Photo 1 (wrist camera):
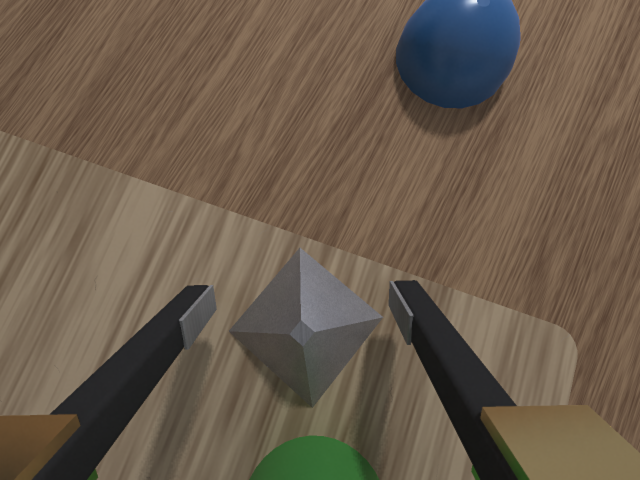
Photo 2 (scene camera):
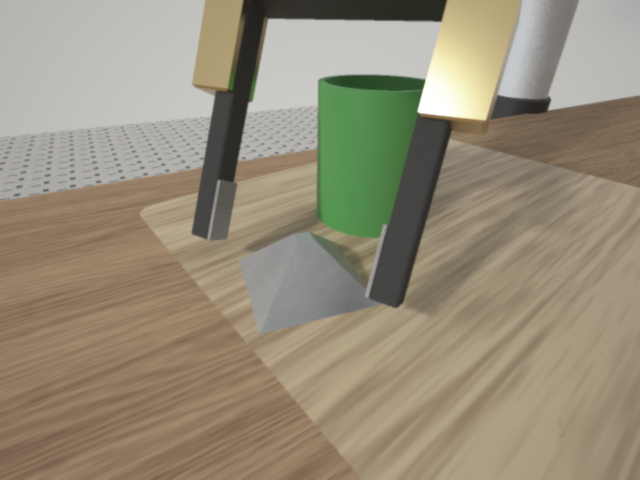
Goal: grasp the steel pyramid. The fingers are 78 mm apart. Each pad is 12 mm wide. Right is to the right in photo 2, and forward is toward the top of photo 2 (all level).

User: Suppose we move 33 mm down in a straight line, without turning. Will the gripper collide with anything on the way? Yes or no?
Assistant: Yes
